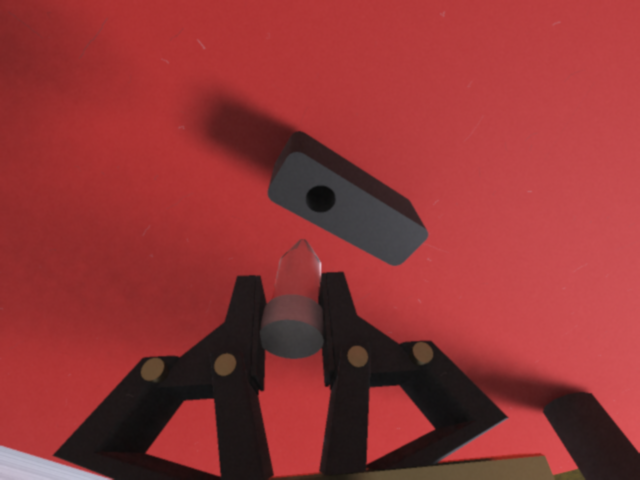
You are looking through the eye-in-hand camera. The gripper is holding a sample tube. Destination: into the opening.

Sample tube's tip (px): [302, 242]
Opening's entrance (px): [320, 199]
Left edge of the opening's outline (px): [305, 199]
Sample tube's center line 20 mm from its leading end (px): [298, 281]
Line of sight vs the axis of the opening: 27°
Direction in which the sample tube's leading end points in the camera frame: [0.03, -0.60, 0.80]
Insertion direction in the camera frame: [-0.02, -0.57, 0.82]
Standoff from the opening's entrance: 40.1 mm
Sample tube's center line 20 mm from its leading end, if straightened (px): [301, 279]
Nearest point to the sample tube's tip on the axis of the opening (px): [323, 248]
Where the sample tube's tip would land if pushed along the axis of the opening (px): [304, 193]
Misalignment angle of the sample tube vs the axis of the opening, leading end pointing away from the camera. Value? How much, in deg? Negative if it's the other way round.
-3
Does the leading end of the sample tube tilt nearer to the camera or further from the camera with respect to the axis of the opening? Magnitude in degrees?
3° nearer
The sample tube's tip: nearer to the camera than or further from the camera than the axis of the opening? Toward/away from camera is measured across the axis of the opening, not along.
Nearer
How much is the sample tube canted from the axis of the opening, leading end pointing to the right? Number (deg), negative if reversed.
3
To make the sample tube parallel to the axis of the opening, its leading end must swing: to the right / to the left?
Left
